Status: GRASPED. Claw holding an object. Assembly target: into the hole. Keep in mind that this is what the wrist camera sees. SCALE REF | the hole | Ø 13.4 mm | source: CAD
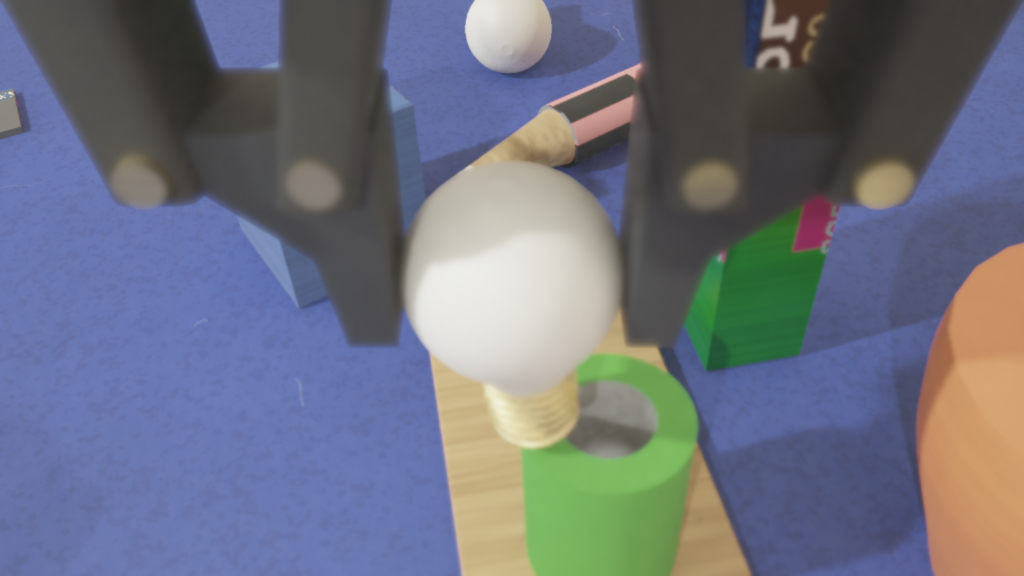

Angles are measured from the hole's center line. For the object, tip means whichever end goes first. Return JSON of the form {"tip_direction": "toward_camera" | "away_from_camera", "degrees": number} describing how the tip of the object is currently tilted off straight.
{"tip_direction": "away_from_camera", "degrees": 5}
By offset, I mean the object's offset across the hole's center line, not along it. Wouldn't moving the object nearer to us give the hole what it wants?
No
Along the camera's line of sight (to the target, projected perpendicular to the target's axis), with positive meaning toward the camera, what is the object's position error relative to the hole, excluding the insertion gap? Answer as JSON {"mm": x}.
{"mm": 1.6}
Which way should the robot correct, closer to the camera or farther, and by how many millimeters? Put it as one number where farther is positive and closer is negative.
+1.6 mm
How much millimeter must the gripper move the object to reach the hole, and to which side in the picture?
9.7 mm to the right
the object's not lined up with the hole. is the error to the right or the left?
to the left
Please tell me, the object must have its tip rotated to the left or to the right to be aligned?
To the left.
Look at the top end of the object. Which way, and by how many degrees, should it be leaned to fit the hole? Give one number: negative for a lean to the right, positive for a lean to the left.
-4°
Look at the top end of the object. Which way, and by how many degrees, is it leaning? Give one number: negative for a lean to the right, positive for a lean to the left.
+4°
